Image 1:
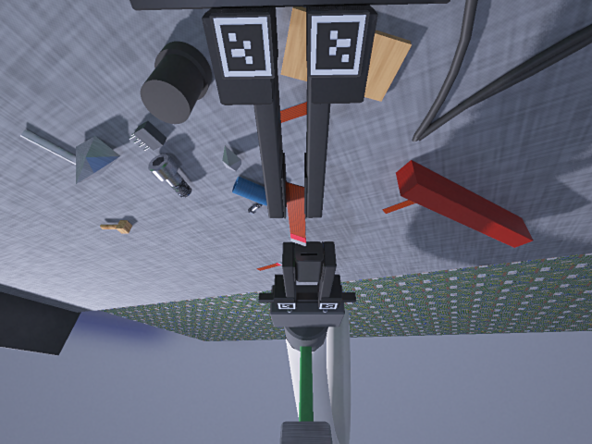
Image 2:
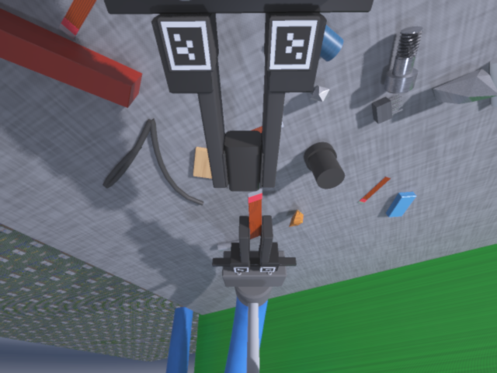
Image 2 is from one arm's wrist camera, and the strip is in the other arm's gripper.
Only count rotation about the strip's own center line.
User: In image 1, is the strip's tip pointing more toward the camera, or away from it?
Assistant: away

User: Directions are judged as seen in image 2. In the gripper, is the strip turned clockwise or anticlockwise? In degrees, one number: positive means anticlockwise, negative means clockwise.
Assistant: 23
